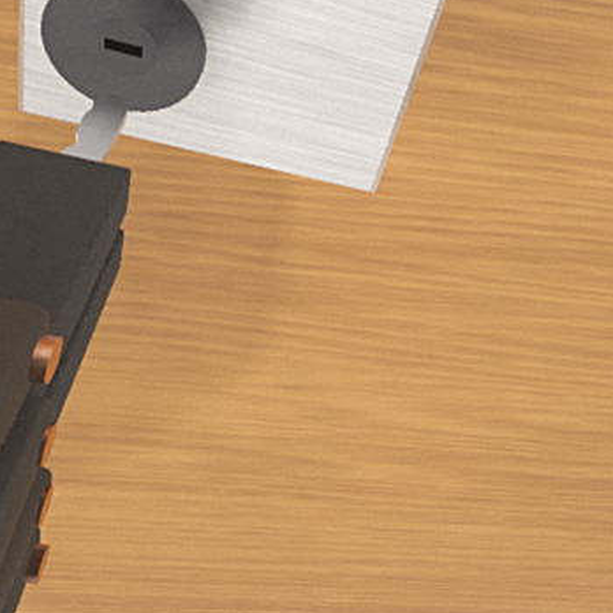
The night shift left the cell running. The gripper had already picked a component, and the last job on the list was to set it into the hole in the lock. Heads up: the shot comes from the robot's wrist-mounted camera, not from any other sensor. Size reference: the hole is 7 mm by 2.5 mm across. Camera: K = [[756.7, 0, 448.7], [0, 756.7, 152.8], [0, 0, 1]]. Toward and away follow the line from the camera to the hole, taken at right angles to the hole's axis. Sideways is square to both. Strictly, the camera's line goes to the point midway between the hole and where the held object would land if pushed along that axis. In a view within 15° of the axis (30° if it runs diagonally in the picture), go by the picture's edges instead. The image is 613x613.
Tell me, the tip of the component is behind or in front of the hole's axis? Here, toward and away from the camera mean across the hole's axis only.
Behind

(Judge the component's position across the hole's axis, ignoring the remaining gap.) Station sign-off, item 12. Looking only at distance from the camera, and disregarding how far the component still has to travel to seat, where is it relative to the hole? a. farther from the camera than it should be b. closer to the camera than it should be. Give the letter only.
a
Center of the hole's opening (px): (123,47)
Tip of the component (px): (114,99)
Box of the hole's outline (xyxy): [103, 37, 143, 58]
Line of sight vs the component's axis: 38.6°
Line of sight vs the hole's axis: 35.2°
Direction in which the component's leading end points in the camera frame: [-0.04, -0.60, 0.80]

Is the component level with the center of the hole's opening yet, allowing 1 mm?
No
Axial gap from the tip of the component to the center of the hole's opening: 10 mm
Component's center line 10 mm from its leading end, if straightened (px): (96,131)
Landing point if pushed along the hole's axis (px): (130,72)
